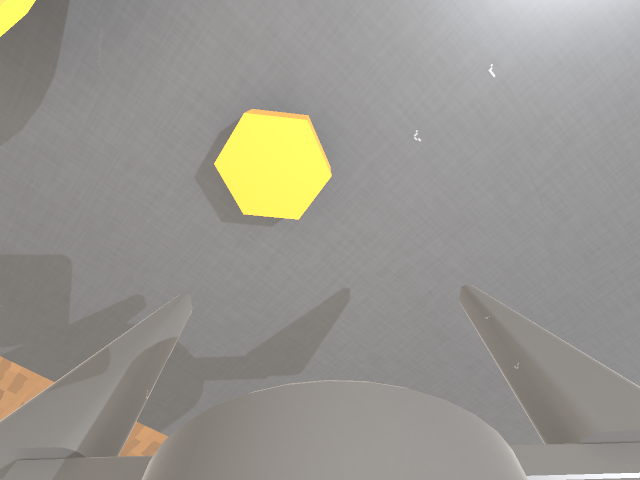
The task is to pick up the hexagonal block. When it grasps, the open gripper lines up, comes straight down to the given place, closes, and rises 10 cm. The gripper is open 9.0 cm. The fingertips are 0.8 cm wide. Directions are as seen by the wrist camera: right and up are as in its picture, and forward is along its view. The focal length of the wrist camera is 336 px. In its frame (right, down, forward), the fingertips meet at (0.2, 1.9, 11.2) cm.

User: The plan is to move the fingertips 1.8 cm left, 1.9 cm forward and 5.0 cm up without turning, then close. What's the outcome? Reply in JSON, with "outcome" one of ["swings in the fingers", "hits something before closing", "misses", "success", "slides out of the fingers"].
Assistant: {"outcome": "success"}

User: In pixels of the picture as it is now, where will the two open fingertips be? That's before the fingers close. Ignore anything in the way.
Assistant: (163, 164) and (392, 156)

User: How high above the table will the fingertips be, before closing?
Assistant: 0.4 cm

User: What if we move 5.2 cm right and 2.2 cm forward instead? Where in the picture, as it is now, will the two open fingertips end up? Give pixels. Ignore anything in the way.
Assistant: (340, 291) and (565, 284)

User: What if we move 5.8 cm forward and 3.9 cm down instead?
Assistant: (235, 358) and (411, 352)

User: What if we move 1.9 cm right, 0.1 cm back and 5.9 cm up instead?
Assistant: (248, 124) and (520, 114)

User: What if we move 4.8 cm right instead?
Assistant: (335, 302) and (605, 293)

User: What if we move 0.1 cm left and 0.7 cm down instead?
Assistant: (189, 323) and (457, 315)

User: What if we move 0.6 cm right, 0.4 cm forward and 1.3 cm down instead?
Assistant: (213, 336) and (473, 328)
